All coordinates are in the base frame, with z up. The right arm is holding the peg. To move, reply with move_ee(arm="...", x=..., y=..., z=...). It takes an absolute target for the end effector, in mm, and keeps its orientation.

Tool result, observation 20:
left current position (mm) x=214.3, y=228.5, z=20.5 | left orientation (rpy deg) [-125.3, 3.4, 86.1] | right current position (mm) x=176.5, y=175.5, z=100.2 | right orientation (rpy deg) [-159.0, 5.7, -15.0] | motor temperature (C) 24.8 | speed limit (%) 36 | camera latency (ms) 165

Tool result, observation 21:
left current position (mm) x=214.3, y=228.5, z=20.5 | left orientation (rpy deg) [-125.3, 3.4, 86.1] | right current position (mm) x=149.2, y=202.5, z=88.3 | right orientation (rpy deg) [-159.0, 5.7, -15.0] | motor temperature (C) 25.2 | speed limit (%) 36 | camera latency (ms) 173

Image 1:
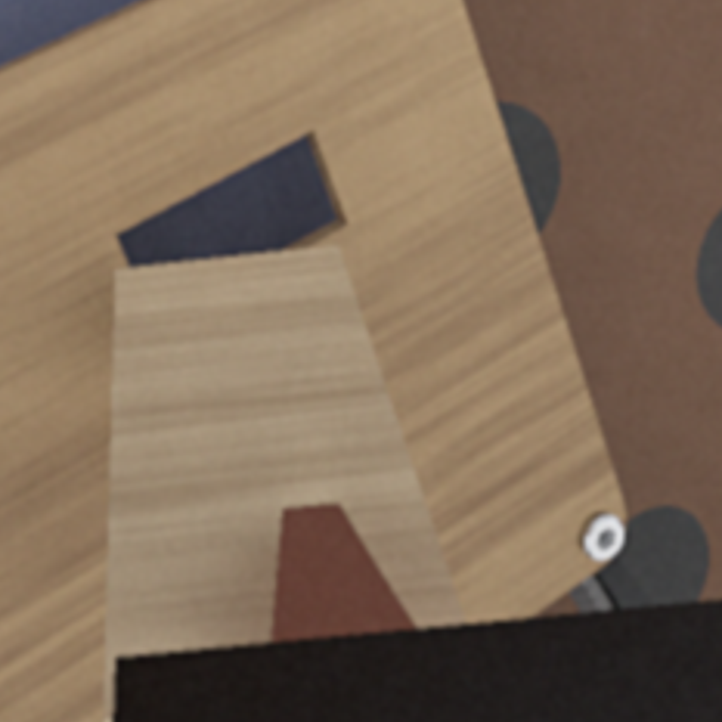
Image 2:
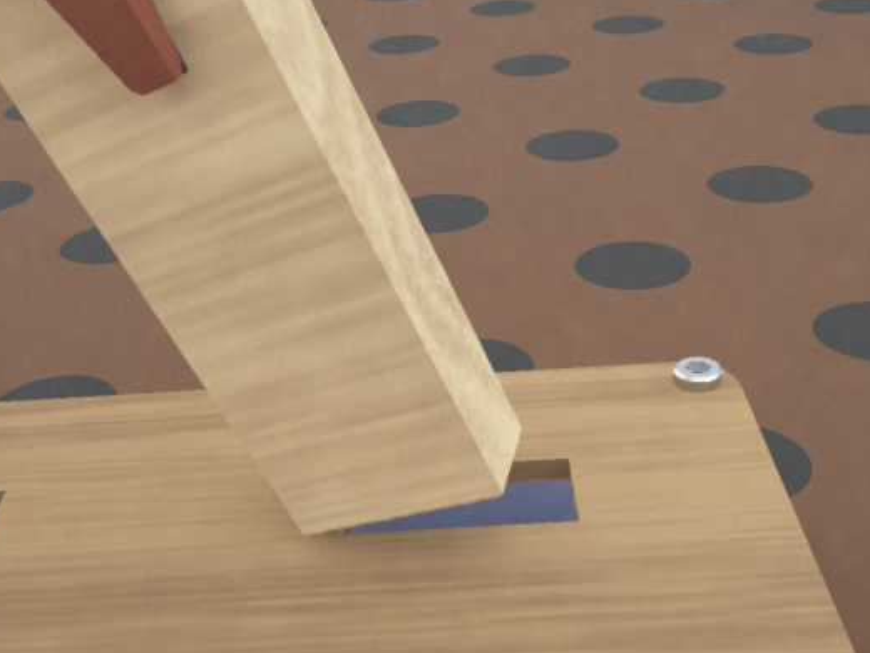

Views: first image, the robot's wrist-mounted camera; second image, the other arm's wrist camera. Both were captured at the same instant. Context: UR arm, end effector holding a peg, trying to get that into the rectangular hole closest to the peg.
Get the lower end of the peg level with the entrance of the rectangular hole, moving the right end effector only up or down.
move_ee(arm="right", x=149.2, y=202.5, z=83.7)
